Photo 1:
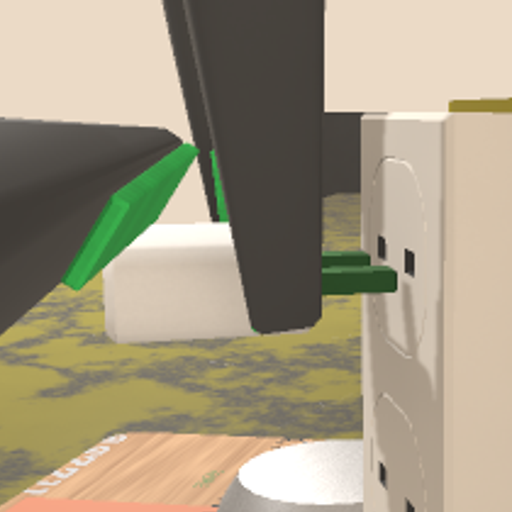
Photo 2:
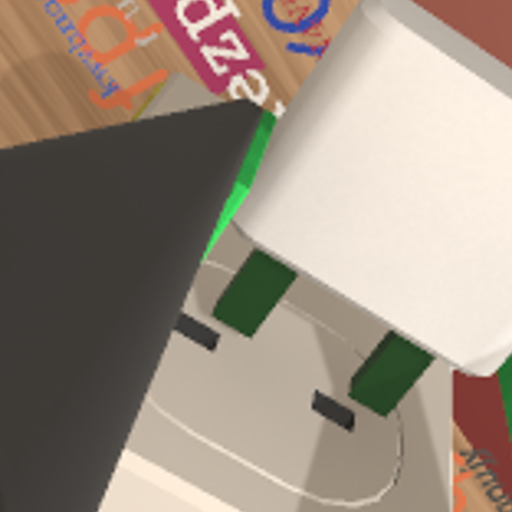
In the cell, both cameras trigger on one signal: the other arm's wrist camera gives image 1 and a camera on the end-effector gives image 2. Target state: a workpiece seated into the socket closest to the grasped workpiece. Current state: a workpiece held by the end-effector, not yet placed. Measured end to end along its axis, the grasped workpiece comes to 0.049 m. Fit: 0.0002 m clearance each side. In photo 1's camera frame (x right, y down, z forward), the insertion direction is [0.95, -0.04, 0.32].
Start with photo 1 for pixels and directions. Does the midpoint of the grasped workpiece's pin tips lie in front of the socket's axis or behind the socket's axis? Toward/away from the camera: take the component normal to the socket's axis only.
behind
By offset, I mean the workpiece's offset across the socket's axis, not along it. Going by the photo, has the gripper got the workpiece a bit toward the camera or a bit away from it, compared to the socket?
A bit away from the camera, 4.3 mm.
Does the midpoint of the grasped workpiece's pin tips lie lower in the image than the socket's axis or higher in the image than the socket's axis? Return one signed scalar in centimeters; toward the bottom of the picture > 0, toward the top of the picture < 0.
+0.27
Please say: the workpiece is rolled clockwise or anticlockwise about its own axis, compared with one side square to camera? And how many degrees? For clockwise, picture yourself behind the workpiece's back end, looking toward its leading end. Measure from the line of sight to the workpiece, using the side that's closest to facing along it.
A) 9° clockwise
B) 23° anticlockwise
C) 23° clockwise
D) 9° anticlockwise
A
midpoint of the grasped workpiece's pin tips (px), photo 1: (380, 270)
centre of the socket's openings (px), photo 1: (395, 255)
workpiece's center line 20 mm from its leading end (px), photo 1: (274, 274)
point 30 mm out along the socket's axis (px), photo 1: (231, 260)
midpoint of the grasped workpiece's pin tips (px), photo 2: (300, 361)
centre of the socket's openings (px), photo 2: (265, 371)
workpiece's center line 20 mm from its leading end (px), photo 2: (380, 257)
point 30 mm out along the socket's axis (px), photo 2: (389, 208)
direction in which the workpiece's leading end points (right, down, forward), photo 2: [-0.57, 0.75, 0.33]
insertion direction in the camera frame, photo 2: [-0.57, 0.75, 0.33]
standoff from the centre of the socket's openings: 0.19 cm
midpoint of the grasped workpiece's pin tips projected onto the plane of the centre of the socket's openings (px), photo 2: (293, 370)
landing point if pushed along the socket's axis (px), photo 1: (390, 269)
